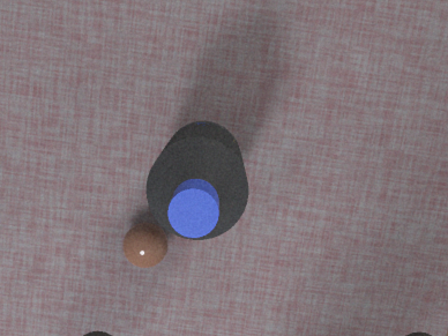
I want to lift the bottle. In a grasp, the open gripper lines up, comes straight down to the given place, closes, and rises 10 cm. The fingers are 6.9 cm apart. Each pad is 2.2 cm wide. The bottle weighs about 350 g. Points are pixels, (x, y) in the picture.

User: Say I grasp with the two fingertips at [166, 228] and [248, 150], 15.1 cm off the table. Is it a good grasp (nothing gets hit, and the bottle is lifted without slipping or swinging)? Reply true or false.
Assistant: true
